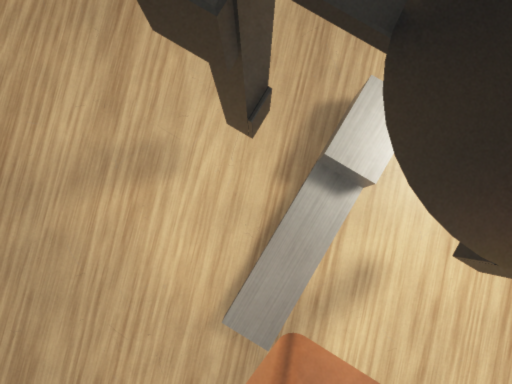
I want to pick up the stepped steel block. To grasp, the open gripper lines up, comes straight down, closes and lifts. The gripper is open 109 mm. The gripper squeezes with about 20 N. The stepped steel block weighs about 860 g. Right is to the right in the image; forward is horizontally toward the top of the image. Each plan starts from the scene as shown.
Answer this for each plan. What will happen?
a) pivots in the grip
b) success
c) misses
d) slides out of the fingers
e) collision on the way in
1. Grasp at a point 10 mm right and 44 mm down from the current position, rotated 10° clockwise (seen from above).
b
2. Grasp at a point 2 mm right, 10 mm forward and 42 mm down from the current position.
b
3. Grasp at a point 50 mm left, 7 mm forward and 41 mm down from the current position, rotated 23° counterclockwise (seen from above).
e
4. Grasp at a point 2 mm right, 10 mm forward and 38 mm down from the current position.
b
